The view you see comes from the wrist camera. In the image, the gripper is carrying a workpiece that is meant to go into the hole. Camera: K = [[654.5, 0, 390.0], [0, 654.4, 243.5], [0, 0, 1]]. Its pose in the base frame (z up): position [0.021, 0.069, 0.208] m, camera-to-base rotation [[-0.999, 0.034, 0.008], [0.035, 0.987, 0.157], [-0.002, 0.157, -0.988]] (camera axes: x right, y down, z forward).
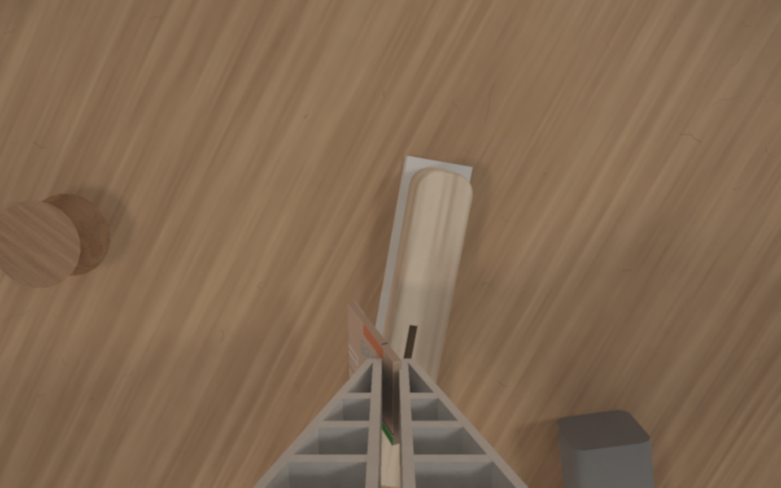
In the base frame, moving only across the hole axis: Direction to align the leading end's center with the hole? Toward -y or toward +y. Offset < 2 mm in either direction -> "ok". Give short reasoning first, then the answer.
Move to the right ≈ 13.4 mm, along [-0.97, -0.22, -0.10]
Move further from the camera ≈ 16.0 mm, along [-0.22, 0.97, -0.05]
y: 13.4 × -0.22 + 16.0 × 0.97 = 12.6 mm
So: +y
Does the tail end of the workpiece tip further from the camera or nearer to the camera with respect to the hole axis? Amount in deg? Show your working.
Leading end at (351, 340)
30 mm back along its center line: (393, 400)
If it were straight, that would be at (358, 380)
The difference has a component of 31.8 px further from the camera
At about 3.93 px/mm, that's 31.8 / 3.93 = 8.1 mm
Its tail end leans asin(8.1 / 30) = 16° that way, so its leading end points nearer to the camera
So: 16° further
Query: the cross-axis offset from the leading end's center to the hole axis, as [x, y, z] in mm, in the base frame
[-16.6, 12.6, -2.2]
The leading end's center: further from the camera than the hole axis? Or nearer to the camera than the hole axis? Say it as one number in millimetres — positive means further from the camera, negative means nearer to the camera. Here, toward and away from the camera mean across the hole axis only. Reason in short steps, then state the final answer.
Leading end at (351, 340), hole at (406, 363)
Gap along the axis ≈ 11.8 mm
Pushed straight in, it lands at (349, 327)
Its miss has a component of 50.7 px nearer to the camera
Scale that way ≈ 3.16 px/mm
Offset = 50.7 / 3.16 = 16.0 mm
So: -16.0
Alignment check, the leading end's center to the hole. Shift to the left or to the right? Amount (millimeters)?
13.4 mm right
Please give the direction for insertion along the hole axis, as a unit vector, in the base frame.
[0.11, -0.02, -0.99]
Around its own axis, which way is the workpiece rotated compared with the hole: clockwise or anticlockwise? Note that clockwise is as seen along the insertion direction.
anticlockwise
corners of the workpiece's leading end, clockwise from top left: (347, 302), (354, 301), (355, 375), (349, 376)
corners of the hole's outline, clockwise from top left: (409, 324), (417, 325), (403, 401), (395, 400)
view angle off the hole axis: 22°
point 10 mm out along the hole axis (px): (411, 375)
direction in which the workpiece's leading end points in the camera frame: [-0.39, -0.36, 0.85]
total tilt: 20°
